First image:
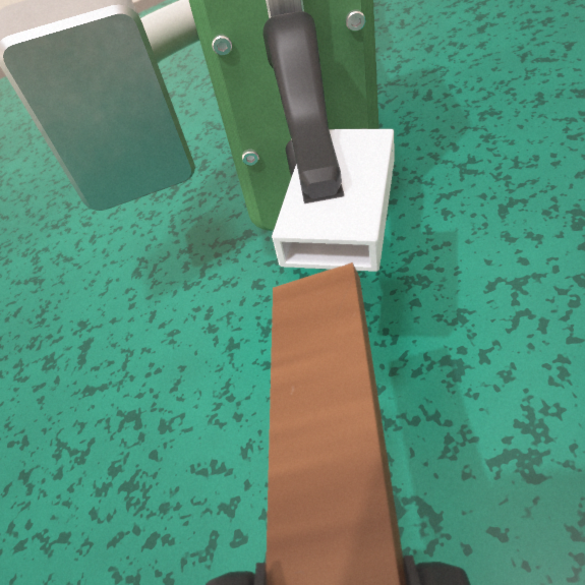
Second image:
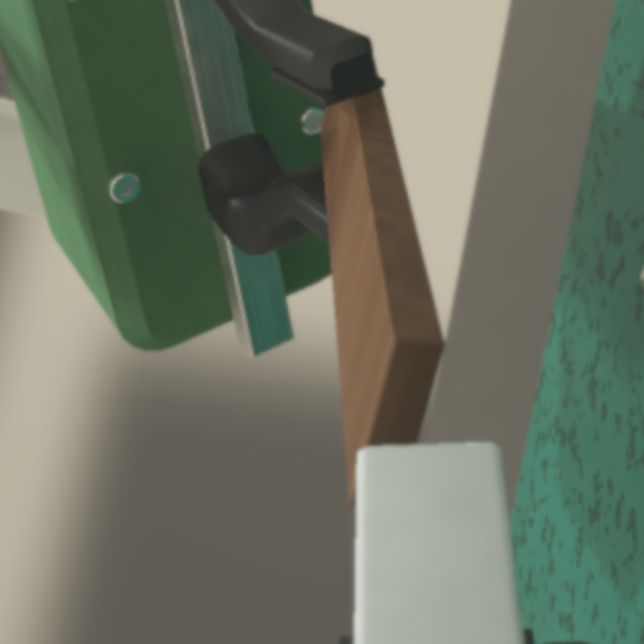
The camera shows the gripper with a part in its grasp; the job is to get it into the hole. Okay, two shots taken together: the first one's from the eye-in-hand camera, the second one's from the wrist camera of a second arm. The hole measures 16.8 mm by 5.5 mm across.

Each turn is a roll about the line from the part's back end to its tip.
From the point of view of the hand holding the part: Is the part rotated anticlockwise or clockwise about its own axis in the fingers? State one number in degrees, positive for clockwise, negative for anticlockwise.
-20.6
